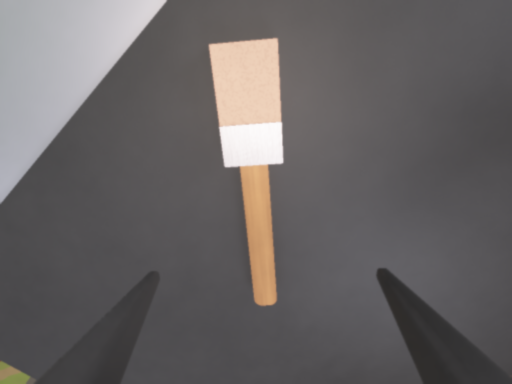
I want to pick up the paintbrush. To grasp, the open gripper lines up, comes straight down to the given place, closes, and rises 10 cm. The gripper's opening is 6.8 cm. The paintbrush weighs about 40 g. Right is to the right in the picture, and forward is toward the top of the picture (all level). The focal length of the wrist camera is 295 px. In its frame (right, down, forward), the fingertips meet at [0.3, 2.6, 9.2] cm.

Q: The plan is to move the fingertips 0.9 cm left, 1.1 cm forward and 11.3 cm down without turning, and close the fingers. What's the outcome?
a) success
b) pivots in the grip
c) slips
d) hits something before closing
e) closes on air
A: a

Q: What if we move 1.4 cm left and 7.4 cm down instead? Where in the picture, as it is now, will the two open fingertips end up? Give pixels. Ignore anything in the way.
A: [175, 182] and [301, 179]
